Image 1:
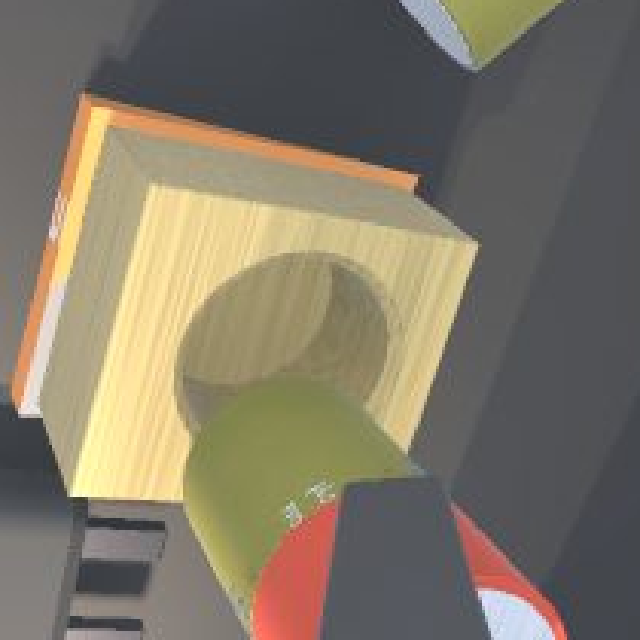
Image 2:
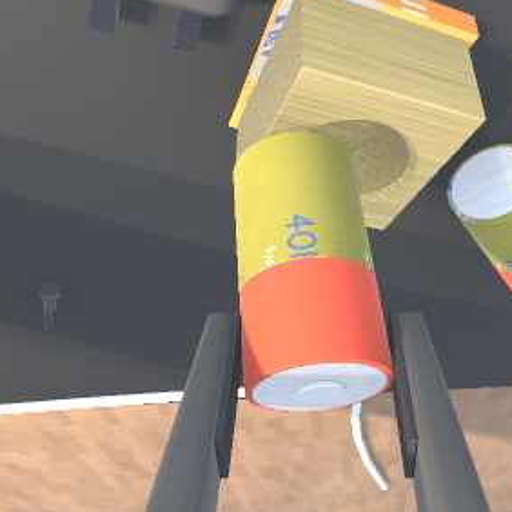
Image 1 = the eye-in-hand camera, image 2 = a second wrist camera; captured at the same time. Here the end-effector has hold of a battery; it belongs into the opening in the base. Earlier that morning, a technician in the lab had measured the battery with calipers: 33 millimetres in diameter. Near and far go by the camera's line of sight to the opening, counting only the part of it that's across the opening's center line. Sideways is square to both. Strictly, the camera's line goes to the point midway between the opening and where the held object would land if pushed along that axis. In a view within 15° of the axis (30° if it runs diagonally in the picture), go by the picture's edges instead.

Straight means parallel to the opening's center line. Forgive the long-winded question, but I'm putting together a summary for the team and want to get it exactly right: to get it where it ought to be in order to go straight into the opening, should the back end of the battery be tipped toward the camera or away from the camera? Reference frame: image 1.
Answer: Away
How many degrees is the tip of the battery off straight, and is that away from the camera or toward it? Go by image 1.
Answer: 5°, away from the camera
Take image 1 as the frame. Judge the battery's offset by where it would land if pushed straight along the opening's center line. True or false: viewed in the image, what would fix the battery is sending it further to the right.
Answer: True
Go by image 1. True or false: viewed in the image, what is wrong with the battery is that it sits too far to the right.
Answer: False
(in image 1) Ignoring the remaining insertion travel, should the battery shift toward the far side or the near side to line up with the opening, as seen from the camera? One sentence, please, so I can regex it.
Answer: It should shift toward the near side.
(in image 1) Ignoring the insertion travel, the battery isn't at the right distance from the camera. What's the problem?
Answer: It's too far from the camera.
